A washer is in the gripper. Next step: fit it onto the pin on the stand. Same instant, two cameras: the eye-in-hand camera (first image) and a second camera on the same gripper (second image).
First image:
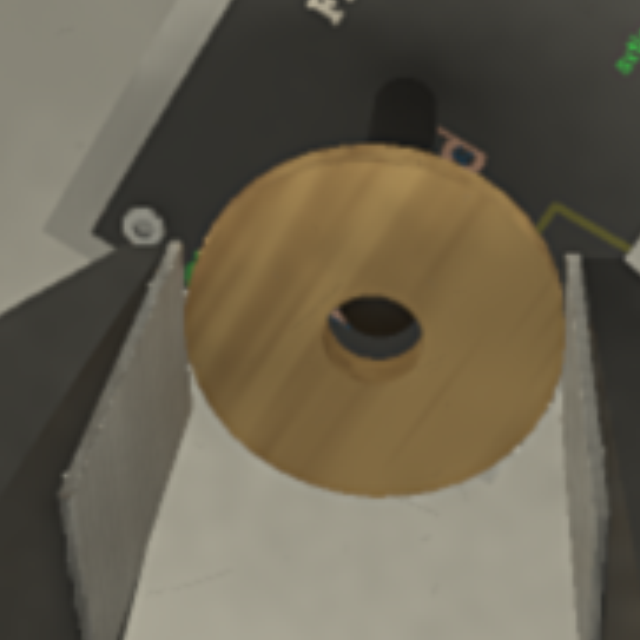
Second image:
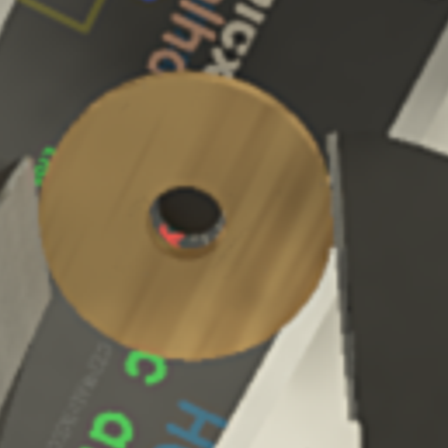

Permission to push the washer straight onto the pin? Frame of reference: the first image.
Yes. It's lined up and straight, so slide it straight on.
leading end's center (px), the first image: (376, 317)
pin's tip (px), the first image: (378, 300)
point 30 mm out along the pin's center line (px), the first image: (354, 483)
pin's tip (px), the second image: (190, 204)
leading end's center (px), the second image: (188, 212)
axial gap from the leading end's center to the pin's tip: 3.1 mm
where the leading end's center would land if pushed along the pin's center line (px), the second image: (190, 204)
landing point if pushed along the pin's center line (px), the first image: (378, 301)

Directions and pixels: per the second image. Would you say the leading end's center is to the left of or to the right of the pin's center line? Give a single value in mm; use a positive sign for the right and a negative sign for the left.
0.0

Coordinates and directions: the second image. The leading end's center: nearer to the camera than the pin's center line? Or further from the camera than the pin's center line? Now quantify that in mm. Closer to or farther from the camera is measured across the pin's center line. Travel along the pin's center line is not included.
0.1 mm nearer
